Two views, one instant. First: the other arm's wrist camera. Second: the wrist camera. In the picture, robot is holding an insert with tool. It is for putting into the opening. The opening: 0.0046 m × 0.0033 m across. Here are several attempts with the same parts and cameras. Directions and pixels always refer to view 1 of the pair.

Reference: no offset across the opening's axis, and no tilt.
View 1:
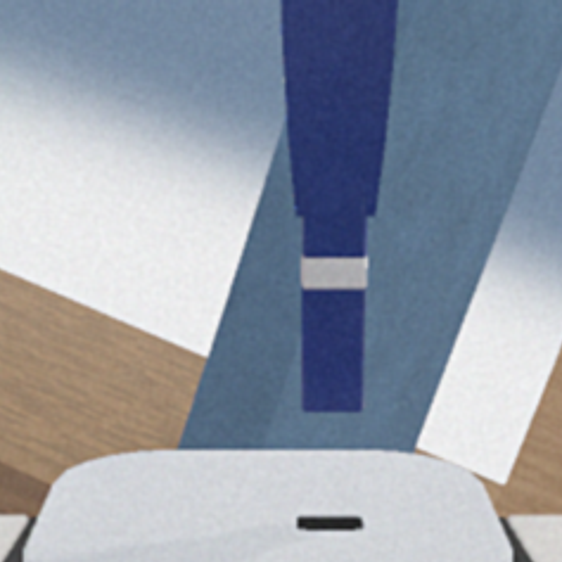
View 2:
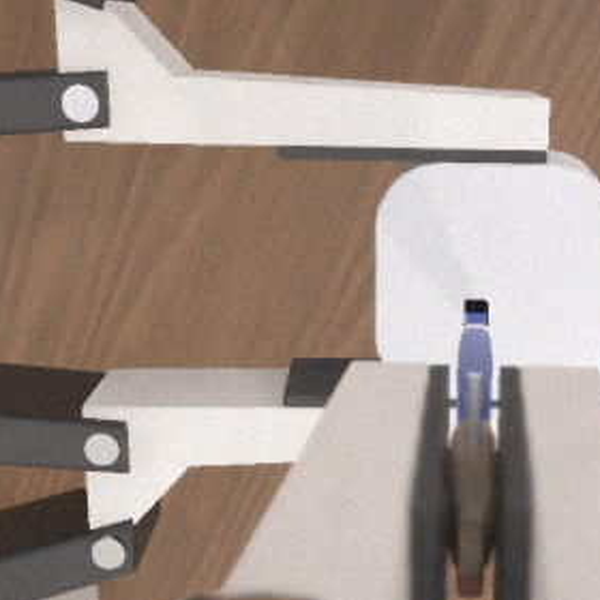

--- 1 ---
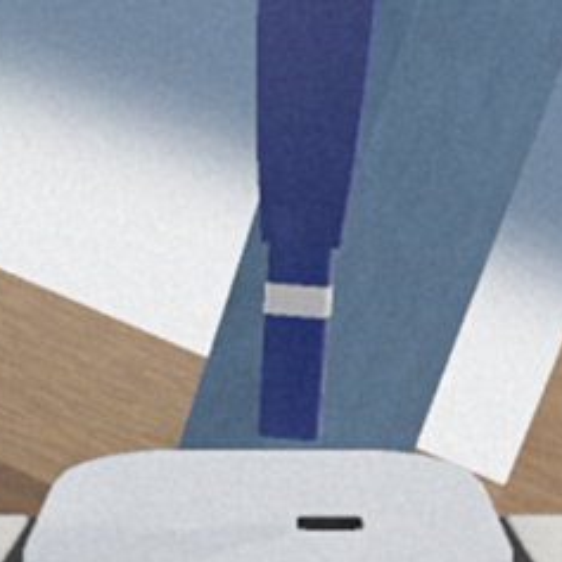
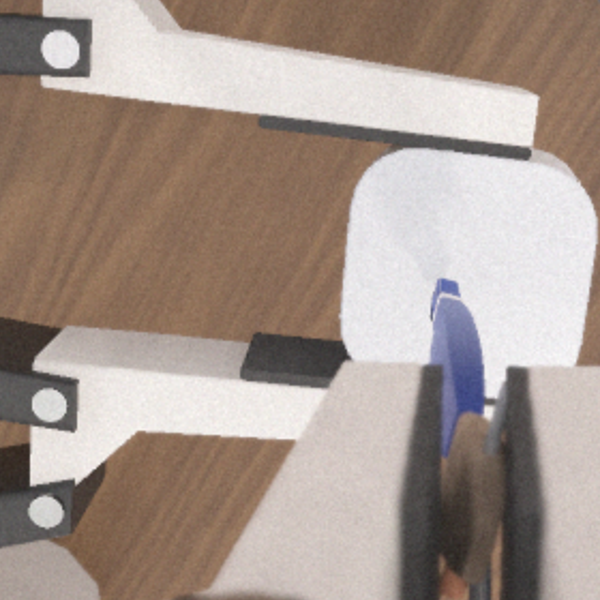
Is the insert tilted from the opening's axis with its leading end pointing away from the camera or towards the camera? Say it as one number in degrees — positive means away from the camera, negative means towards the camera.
-4
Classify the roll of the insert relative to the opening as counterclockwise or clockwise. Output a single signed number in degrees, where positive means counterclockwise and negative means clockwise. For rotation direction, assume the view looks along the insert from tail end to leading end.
-8
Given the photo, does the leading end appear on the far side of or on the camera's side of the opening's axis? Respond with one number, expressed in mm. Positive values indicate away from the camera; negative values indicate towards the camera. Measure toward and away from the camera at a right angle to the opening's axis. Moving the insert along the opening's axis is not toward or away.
-0.1

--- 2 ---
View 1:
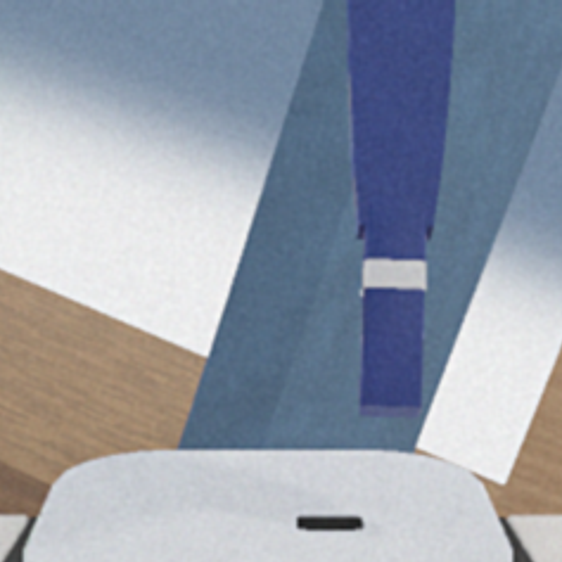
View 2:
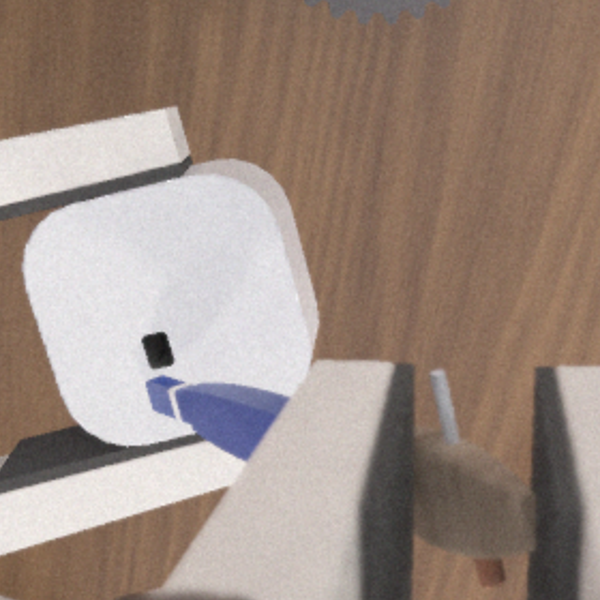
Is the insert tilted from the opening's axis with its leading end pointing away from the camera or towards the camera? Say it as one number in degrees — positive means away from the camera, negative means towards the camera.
-29
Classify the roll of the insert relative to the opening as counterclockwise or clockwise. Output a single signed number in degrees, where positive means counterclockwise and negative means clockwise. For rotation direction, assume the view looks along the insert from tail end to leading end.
-1
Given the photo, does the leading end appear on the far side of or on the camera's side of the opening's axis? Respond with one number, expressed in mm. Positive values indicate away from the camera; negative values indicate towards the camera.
0.3

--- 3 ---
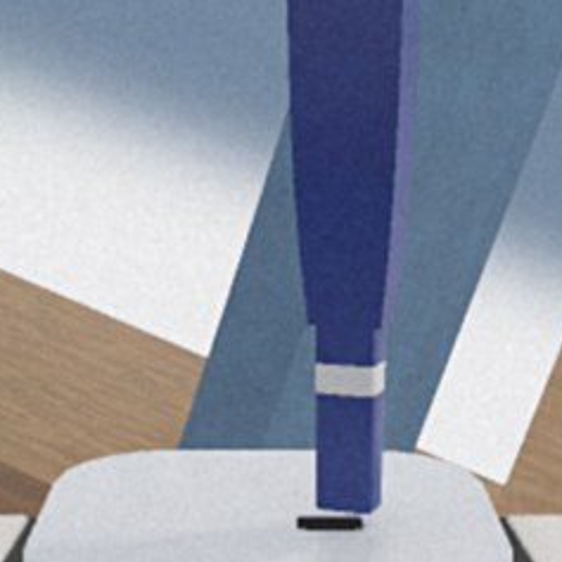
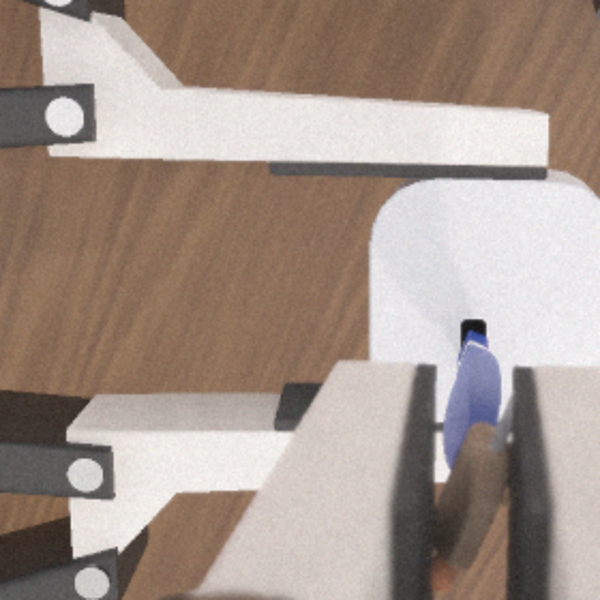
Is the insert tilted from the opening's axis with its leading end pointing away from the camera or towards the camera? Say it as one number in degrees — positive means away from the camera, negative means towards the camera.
0
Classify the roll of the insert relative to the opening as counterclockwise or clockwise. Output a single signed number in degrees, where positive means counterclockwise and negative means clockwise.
-22

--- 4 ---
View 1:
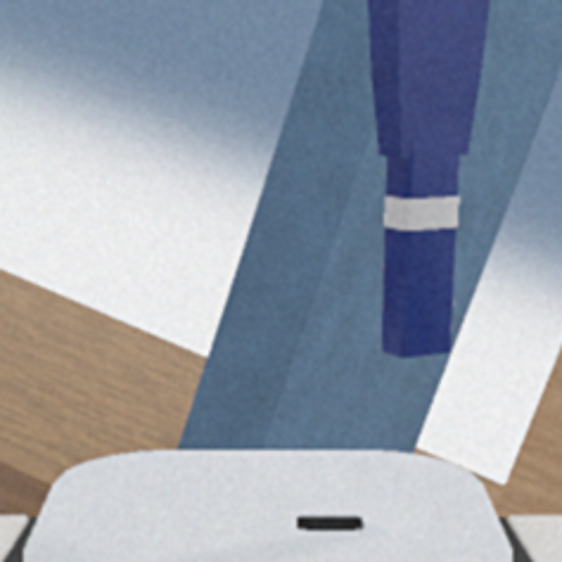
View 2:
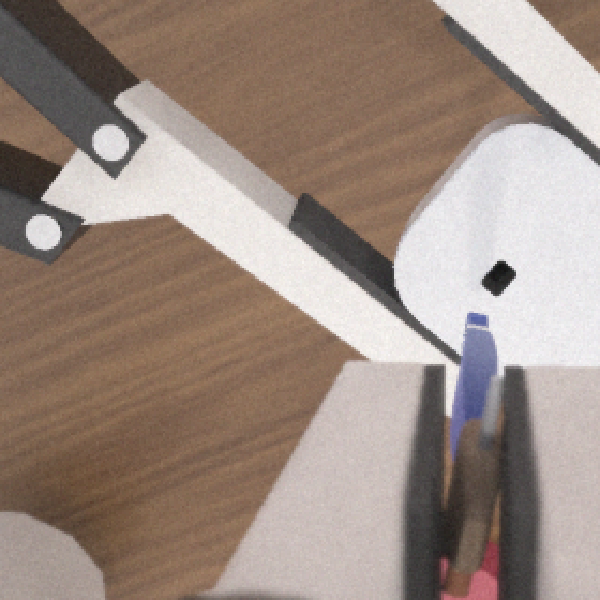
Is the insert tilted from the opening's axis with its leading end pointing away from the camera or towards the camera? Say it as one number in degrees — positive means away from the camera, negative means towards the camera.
0
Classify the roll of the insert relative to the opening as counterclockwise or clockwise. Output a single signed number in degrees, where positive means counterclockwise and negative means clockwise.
29
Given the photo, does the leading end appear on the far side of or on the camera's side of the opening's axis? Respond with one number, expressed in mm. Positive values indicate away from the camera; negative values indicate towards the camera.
0.9

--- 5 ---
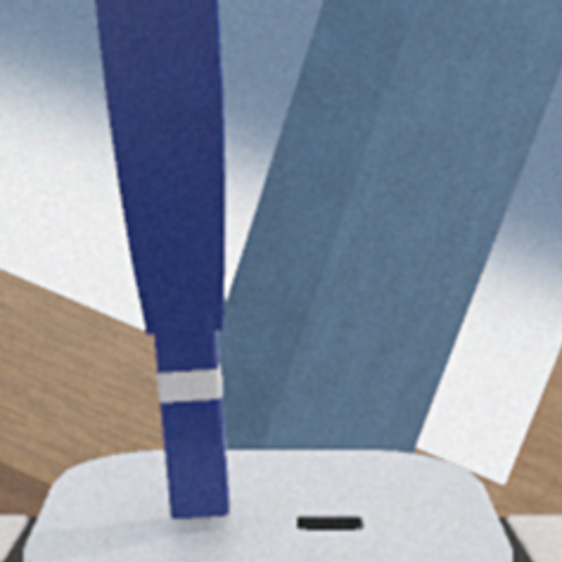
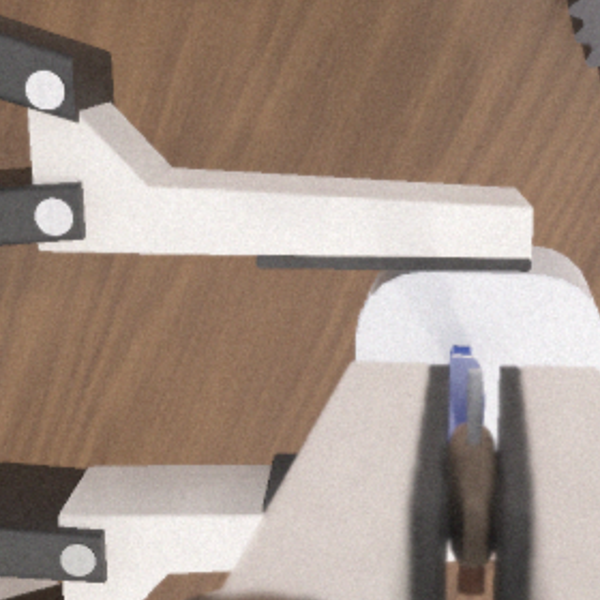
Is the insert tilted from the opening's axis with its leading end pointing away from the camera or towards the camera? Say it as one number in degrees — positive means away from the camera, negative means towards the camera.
-2
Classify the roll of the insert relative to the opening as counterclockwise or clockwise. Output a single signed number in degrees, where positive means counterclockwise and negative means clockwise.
0
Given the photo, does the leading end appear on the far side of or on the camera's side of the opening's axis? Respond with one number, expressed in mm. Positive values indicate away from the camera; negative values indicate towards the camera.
0.2
